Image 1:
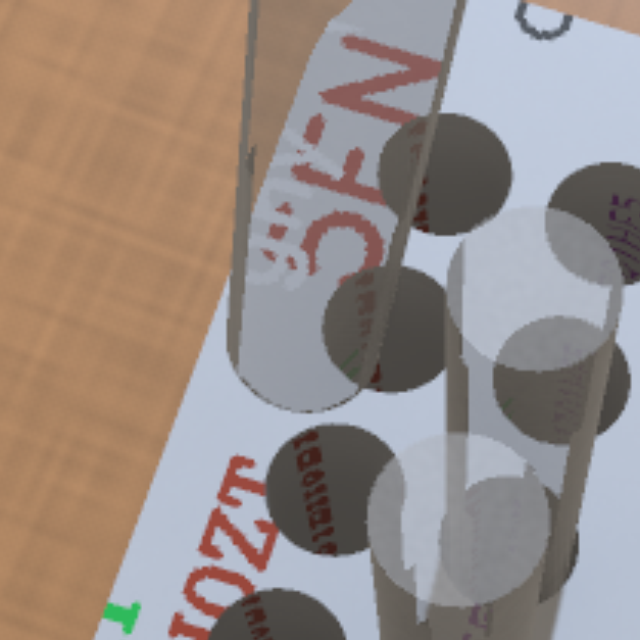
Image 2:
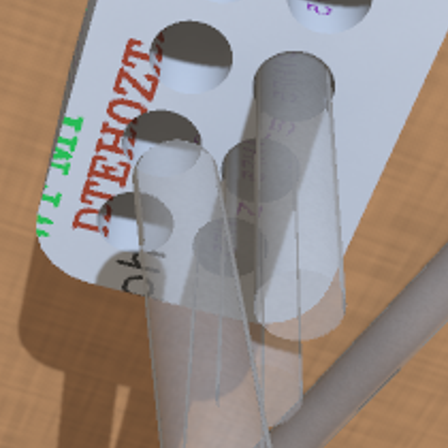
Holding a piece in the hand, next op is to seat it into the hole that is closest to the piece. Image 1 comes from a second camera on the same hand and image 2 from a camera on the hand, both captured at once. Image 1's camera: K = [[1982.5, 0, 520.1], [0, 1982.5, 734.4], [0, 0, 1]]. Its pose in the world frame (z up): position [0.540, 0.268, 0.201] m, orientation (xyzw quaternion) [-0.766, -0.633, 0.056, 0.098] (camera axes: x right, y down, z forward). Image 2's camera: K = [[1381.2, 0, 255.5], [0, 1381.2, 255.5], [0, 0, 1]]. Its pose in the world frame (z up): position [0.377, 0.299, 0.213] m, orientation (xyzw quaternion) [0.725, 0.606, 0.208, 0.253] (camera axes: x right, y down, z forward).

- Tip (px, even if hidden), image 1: (302, 346)
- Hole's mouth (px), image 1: (335, 489)
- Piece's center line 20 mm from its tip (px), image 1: (323, 215)
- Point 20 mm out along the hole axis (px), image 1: (321, 403)
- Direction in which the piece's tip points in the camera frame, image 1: [-0.17, 0.24, 0.96]
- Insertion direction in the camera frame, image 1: [-0.04, 0.22, 0.97]
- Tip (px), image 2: (175, 173)
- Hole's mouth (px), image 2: (190, 58)
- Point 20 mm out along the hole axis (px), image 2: (184, 130)
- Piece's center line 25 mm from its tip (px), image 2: (192, 288)
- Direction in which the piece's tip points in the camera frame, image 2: [-0.13, -0.60, 0.79]
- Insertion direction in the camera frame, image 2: [0.01, -0.62, 0.79]
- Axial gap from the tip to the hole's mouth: 0.0305 m
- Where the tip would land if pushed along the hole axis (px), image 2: (185, 56)
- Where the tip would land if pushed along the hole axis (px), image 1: (326, 487)
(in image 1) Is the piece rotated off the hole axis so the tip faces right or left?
Left
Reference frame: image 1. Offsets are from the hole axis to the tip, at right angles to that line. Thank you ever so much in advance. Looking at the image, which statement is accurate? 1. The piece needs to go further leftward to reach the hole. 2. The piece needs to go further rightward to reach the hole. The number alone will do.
2
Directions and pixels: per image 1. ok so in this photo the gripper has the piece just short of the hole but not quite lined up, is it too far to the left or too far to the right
too far to the left
